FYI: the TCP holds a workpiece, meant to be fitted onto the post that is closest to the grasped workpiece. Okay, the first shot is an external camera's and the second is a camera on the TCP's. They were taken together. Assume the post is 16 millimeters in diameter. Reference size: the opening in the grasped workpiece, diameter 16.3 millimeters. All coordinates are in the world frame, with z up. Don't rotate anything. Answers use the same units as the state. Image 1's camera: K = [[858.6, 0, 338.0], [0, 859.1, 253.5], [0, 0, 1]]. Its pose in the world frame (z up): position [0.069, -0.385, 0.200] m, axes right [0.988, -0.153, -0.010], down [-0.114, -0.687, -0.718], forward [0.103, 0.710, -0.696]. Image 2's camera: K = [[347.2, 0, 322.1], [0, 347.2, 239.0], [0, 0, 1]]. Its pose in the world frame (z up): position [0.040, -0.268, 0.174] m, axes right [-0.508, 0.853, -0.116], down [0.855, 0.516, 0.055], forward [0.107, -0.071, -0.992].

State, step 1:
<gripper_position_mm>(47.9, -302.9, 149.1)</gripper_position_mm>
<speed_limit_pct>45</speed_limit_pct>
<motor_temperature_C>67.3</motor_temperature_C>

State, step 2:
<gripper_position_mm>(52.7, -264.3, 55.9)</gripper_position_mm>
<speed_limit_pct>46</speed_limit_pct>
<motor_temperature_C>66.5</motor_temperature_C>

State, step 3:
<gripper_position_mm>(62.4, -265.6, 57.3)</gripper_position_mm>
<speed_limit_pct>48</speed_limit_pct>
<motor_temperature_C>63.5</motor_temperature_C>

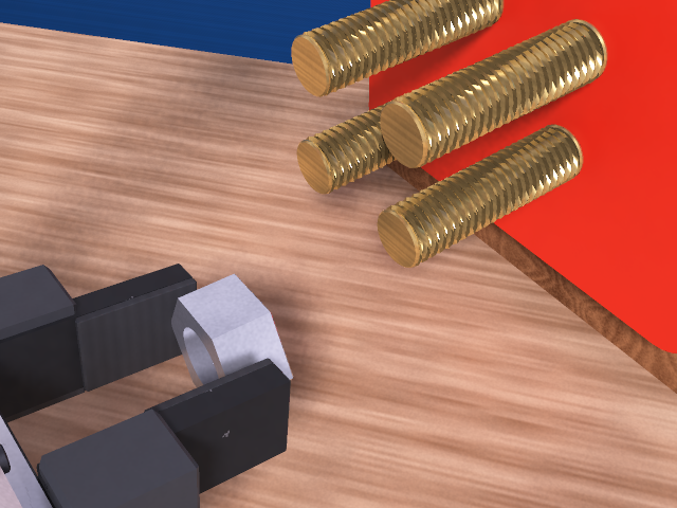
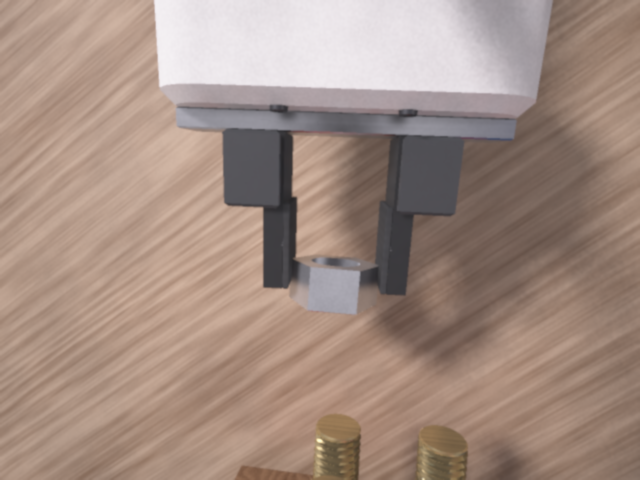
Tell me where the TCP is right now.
(62.4, -265.6, 57.3)
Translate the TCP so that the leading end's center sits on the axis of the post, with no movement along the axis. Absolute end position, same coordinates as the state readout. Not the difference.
(60.3, -261.6, 58.5)
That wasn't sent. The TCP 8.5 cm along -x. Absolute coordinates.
(-22.6, -265.6, 57.3)
